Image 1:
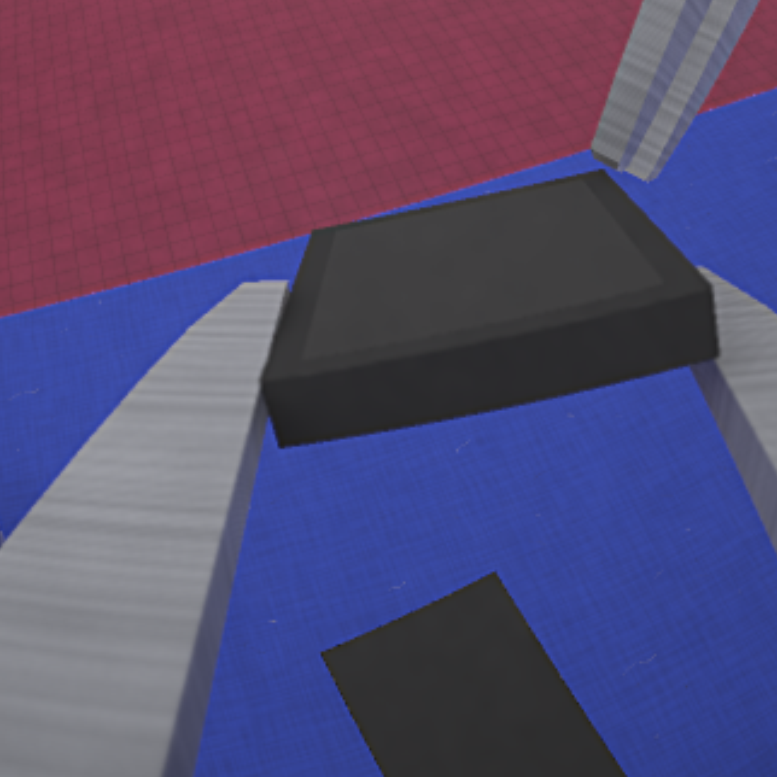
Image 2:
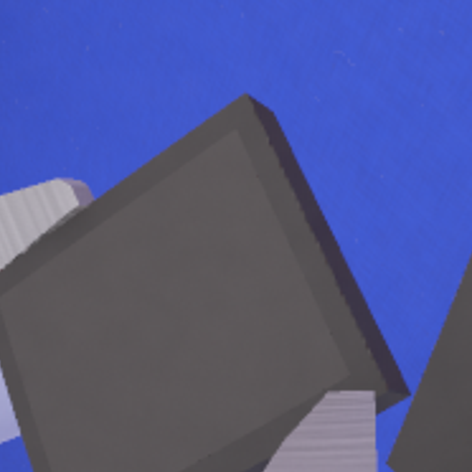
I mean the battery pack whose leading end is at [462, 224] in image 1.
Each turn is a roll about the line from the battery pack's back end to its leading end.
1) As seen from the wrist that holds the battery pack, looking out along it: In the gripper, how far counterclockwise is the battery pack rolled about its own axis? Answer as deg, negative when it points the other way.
11
